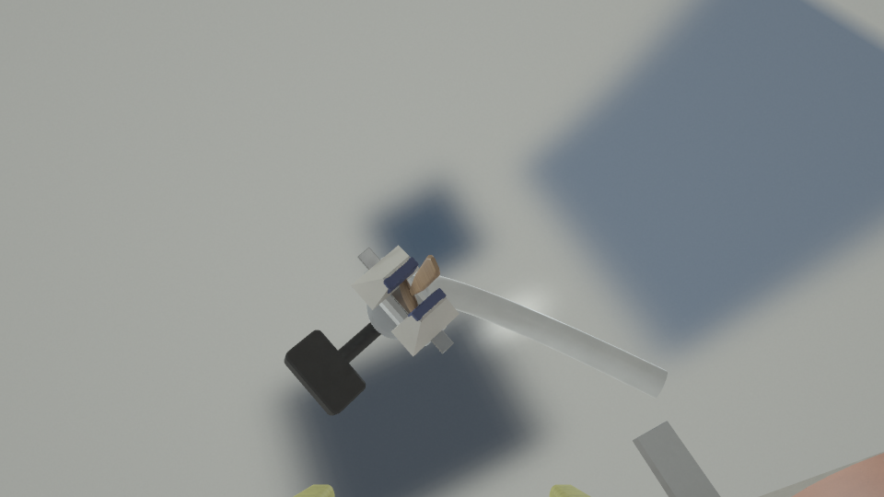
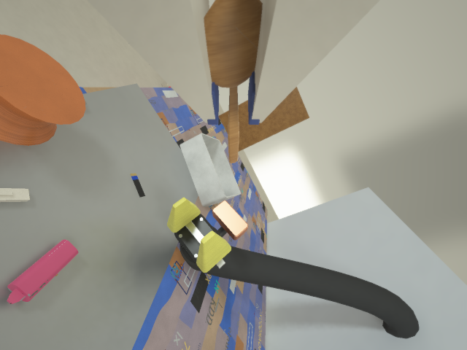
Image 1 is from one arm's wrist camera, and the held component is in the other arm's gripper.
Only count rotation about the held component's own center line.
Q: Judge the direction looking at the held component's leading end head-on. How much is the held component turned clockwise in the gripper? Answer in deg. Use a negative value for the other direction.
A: 18
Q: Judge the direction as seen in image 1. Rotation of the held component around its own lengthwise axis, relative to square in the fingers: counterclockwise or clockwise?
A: clockwise
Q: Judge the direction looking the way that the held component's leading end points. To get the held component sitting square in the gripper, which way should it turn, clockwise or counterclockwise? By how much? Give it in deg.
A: clockwise, 18 degrees
